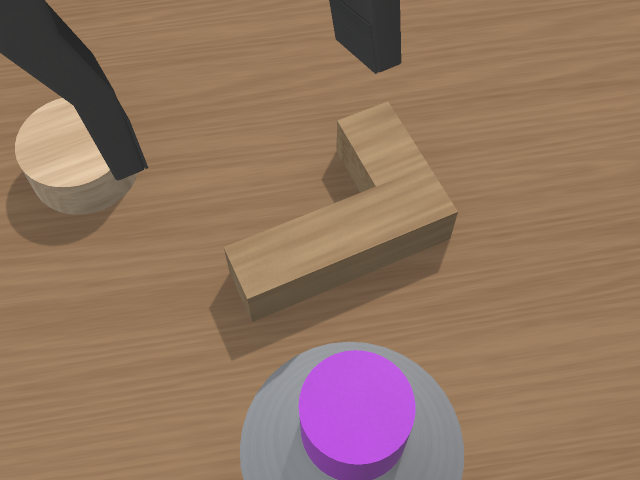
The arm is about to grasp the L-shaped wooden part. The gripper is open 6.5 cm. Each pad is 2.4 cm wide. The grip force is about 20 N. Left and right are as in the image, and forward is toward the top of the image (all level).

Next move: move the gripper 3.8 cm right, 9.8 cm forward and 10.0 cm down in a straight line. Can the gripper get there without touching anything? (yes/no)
yes
